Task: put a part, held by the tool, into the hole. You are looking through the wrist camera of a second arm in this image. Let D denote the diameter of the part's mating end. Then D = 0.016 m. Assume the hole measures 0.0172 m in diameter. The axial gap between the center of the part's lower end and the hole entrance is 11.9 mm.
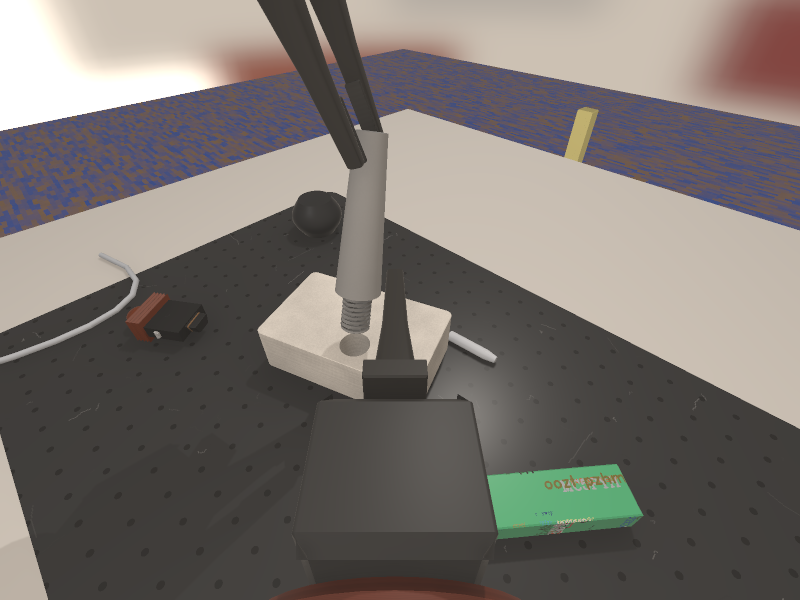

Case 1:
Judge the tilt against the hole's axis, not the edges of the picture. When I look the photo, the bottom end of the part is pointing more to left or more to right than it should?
left
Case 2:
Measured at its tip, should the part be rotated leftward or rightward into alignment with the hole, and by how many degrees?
Rightward, 10°
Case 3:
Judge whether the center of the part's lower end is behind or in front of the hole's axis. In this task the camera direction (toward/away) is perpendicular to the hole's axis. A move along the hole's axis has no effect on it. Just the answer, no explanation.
Behind
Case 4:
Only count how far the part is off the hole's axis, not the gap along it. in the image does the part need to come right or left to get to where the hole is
left
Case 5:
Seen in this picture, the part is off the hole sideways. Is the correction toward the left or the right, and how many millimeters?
Toward the left, 1.2 mm
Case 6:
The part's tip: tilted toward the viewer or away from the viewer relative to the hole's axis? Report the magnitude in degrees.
Toward, 16°
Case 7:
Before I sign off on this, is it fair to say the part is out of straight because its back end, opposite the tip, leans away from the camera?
Yes
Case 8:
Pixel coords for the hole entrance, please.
(354, 344)
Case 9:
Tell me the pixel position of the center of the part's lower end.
(355, 327)
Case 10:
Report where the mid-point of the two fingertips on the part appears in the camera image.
(367, 152)
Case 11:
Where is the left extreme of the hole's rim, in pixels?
(339, 346)
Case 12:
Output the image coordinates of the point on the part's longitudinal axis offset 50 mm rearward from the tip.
(362, 238)
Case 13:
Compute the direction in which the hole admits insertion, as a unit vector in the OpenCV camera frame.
[0.01, 0.74, 0.67]
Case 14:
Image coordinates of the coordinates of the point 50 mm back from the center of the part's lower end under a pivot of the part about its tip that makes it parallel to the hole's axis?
(346, 251)
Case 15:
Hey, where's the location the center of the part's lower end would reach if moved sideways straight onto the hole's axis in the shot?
(353, 329)
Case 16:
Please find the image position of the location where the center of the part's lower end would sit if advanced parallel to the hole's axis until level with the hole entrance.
(356, 341)
